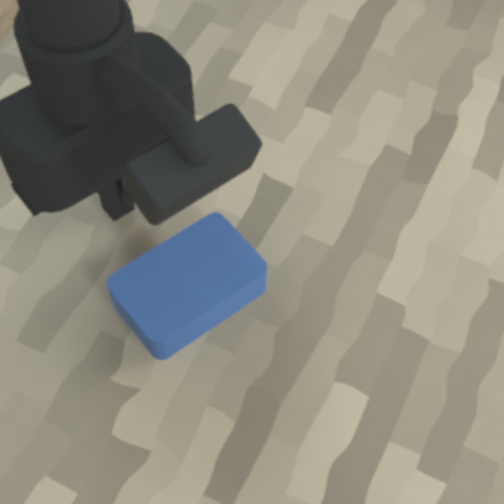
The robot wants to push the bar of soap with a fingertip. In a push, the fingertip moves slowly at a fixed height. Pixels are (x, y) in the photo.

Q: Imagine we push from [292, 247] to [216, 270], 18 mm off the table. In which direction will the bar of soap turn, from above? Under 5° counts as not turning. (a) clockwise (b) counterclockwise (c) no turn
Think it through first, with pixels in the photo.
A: In the photo, it goes mostly left.
The center of mass is at [188, 284]. Projected to the push's height, it's at [188, 278].
The push's line passes through the center of mass.
Pushing left, through the center of mass, slides it with almost no turn.
Answer: c
